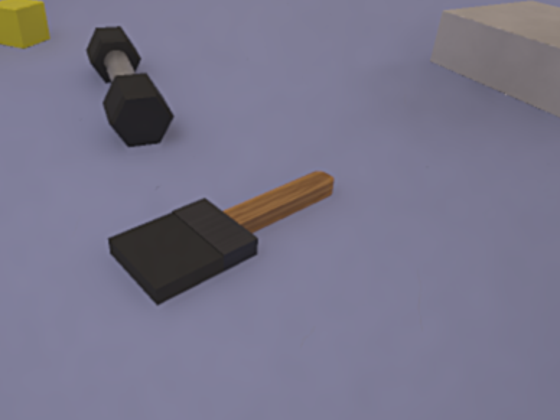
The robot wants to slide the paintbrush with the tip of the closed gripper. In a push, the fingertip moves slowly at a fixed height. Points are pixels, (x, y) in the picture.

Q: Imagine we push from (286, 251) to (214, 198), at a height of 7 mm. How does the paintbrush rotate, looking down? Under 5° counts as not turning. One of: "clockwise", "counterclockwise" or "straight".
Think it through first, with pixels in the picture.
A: In the picture, it goes mostly left.
The center of mass is at (220, 229).
The push's line passes above the center of mass.
Pushing left, above the center of mass, turns it counterclockwise.
Answer: counterclockwise
